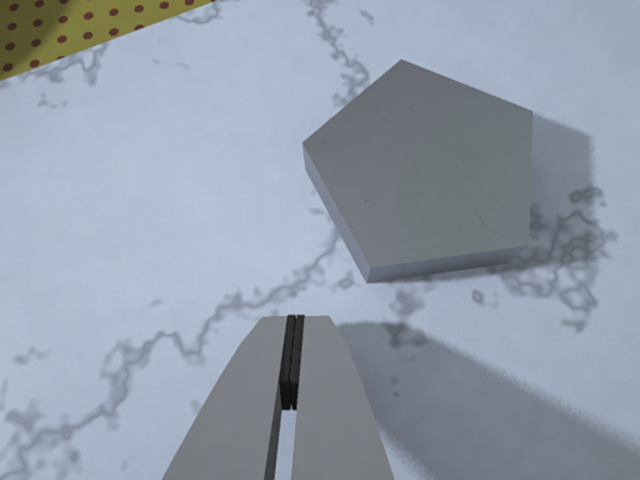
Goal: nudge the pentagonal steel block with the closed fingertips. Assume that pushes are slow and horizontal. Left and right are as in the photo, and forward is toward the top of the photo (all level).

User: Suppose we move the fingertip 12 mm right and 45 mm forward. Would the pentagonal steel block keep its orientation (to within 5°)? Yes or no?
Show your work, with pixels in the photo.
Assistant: The push goes from [297, 327] to [337, 179].
In the photo, it goes mostly up.
The center of mass is at [421, 173].
The push's line passes left of the center of mass.
Pushing up, left of the center of mass, turns it clockwise.
Answer: No
